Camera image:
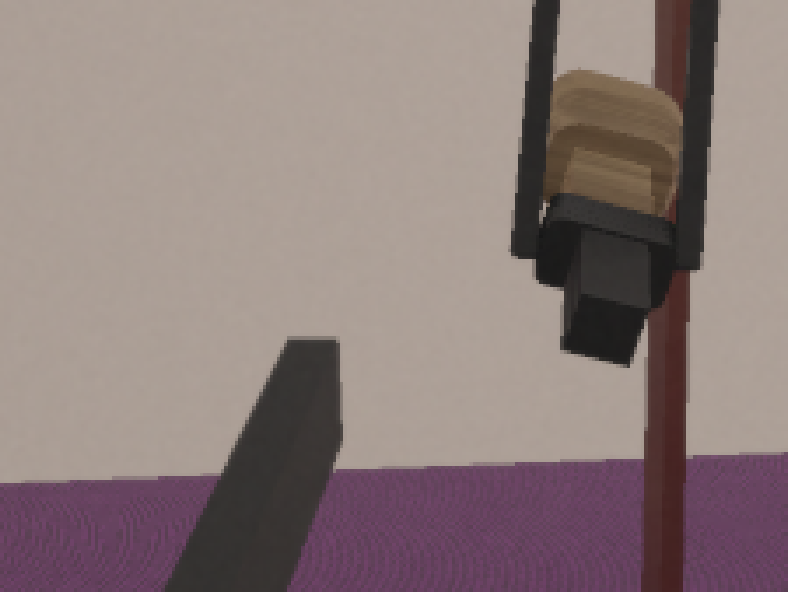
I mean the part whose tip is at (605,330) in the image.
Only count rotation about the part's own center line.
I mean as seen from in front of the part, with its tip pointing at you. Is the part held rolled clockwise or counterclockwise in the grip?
Clockwise
